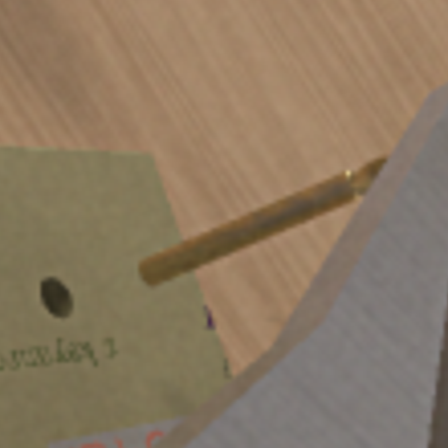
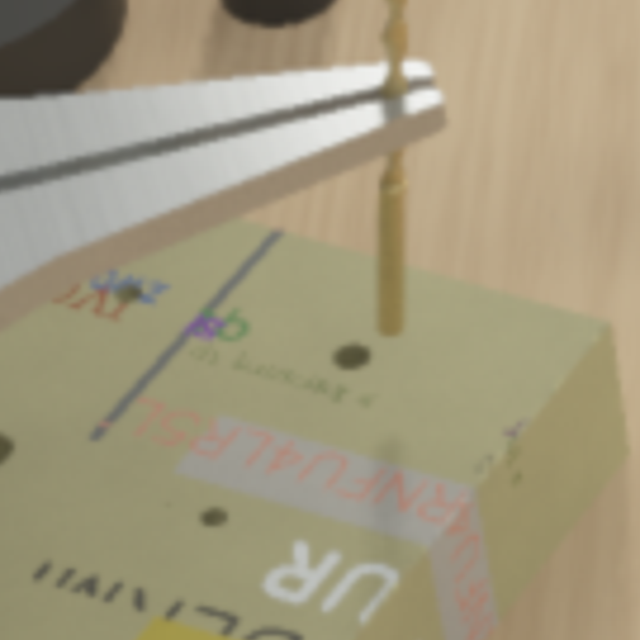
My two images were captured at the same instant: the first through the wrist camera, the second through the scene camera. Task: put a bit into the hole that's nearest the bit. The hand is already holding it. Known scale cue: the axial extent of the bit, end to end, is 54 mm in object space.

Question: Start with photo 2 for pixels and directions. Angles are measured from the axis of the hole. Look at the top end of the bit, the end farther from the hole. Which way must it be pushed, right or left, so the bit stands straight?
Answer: Left
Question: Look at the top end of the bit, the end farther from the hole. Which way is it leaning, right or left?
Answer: Right
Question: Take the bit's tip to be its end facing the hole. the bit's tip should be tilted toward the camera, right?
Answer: yes
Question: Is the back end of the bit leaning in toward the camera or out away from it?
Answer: toward
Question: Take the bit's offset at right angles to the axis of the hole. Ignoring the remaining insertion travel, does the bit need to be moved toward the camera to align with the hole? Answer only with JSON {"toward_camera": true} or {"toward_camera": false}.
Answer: {"toward_camera": false}
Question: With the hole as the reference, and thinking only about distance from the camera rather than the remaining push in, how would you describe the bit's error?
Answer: Closer to the camera than the target
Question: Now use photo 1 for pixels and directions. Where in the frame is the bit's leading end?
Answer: (145, 274)
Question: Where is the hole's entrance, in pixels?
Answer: (56, 297)
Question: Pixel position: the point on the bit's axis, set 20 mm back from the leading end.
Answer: (316, 200)
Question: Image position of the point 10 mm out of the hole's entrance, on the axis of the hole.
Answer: (124, 257)
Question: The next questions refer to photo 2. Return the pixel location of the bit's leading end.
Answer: (390, 329)
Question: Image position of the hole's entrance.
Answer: (351, 356)
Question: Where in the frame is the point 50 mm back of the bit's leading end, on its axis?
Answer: (394, 13)
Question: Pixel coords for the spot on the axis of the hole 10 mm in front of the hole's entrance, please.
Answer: (338, 289)
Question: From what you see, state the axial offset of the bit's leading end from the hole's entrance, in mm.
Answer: 6.7 mm
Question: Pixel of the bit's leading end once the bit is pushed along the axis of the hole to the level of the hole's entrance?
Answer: (398, 374)
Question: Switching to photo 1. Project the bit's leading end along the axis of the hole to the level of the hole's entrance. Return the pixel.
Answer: (101, 299)
